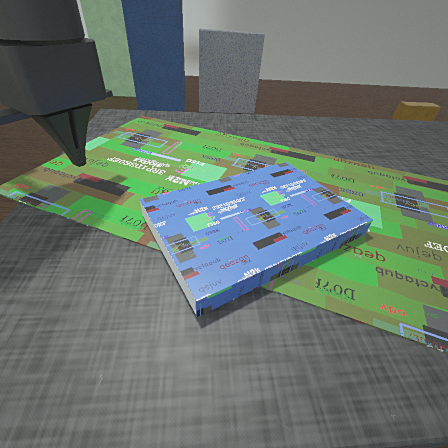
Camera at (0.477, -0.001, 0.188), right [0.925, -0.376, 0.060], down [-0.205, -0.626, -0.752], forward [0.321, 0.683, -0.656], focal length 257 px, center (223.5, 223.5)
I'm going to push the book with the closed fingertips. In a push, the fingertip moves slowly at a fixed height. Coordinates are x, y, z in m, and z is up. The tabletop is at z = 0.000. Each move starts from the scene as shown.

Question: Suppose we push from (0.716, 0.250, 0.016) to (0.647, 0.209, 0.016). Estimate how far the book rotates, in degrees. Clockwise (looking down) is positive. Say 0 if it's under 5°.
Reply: 0

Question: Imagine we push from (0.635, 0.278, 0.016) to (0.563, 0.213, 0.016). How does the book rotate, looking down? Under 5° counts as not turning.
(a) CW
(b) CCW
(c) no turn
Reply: b

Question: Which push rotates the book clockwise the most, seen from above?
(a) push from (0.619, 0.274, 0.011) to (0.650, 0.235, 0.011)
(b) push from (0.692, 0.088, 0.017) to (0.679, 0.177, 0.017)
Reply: (a)

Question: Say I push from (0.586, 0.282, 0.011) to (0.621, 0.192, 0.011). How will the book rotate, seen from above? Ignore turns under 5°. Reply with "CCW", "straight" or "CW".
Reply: CW

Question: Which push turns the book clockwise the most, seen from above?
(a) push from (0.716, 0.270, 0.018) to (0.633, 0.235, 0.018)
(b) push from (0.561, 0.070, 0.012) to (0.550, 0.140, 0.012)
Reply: (b)

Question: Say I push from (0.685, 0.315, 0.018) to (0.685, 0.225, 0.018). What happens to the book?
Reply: It slides, and turns clockwise by about 15° (seen from above).

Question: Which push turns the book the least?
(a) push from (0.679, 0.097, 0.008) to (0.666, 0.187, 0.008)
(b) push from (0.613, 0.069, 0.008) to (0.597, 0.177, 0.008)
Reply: (b)
